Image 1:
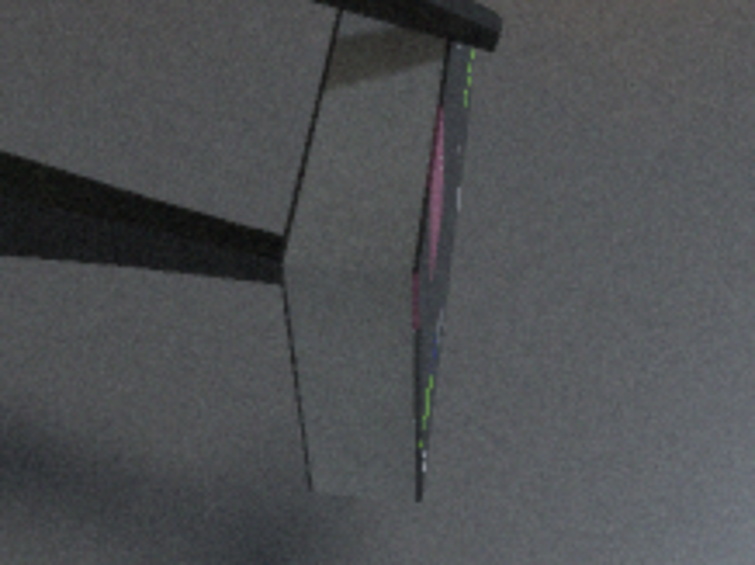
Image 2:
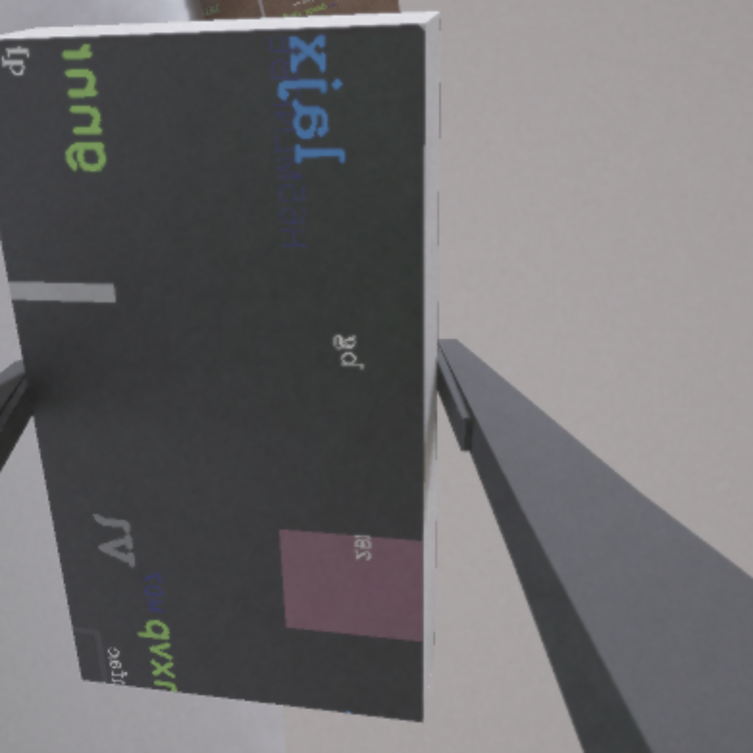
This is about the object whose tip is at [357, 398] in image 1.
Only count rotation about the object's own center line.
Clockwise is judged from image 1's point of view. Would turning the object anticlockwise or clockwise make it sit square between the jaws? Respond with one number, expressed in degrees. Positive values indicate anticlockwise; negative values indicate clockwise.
-14
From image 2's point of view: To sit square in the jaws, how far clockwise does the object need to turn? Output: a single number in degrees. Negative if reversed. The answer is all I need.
-14
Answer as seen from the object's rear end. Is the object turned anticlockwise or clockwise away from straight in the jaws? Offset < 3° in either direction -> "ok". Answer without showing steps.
Clockwise
